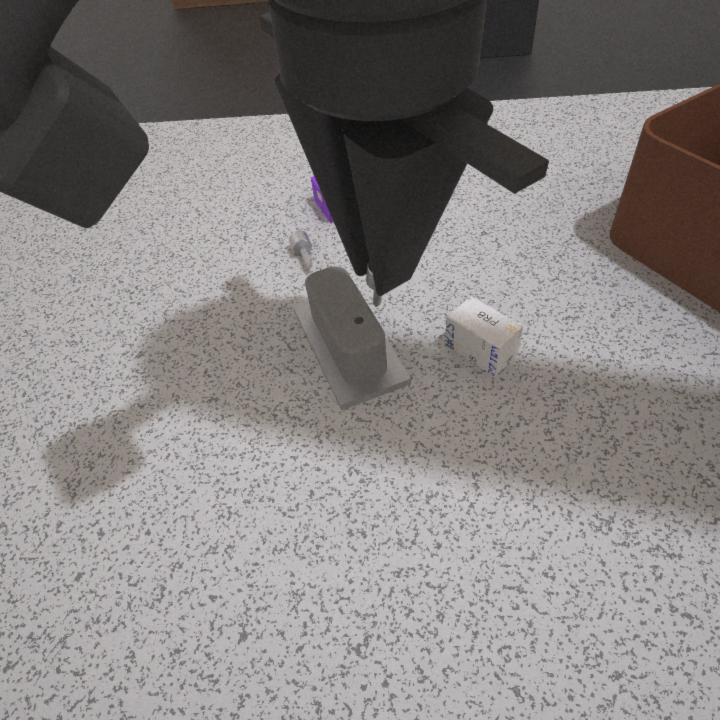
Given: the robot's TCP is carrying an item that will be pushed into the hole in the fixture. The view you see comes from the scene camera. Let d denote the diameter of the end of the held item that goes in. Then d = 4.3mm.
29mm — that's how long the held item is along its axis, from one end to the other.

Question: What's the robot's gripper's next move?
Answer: Swing the item's tail end 7° left and 11° away from the camera, pivoting on its lower end. Move the item 9 mm left and 6 mm toward the camera. Then guide it straight in.

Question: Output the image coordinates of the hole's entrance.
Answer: [358, 319]

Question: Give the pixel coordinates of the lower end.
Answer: [376, 304]

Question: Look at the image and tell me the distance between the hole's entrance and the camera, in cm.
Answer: 27.0 cm

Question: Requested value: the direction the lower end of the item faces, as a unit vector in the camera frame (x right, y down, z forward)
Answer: [-0.04, 0.50, 0.87]

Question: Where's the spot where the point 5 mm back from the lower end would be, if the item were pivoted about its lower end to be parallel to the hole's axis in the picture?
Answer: [376, 296]

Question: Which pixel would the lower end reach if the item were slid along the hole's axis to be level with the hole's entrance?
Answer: [377, 309]
